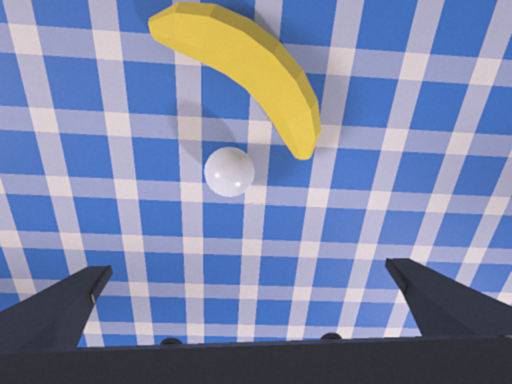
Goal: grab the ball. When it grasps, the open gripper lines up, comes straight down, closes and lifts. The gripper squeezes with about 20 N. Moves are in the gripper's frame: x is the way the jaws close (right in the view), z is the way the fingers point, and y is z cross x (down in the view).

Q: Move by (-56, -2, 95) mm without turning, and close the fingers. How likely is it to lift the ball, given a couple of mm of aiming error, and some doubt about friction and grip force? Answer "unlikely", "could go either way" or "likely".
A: unlikely

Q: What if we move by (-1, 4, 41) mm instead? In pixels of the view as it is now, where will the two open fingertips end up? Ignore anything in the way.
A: (144, 224) and (349, 219)

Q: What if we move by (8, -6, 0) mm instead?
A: (130, 255) and (406, 248)

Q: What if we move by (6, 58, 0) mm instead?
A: (151, 367) and (377, 359)

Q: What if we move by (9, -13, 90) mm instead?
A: (177, 161) and (343, 158)
